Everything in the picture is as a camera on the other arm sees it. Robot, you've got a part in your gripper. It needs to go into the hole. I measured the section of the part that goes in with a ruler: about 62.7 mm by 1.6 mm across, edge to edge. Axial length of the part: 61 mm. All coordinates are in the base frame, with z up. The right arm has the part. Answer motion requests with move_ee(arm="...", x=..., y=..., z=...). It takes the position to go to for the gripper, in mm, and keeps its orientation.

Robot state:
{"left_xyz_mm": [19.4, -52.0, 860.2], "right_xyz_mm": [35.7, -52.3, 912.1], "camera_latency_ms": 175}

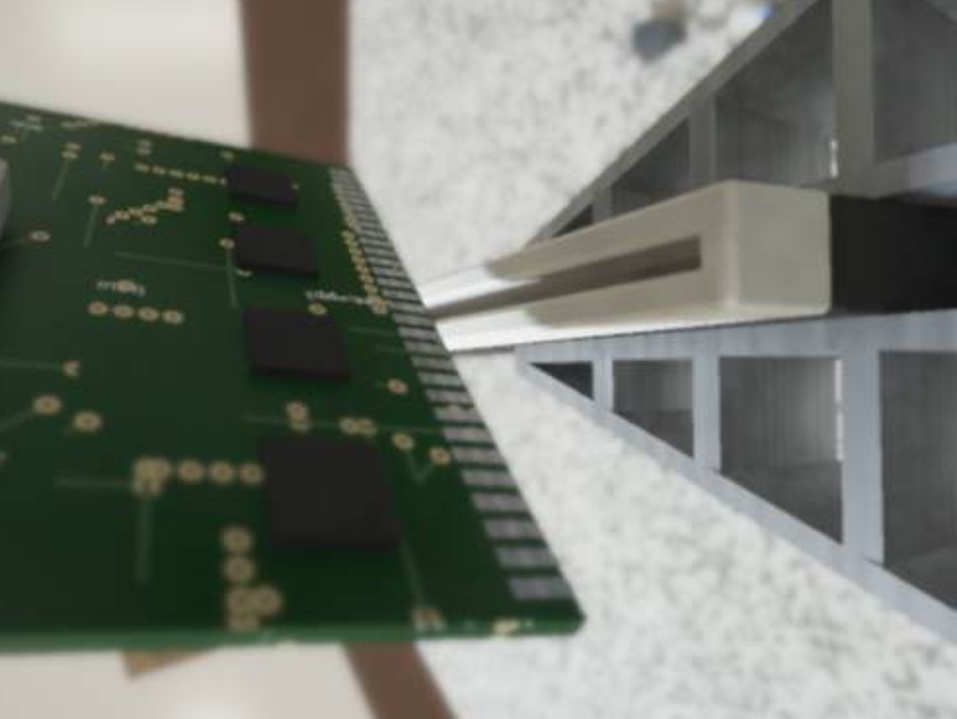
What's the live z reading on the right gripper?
912.1 mm
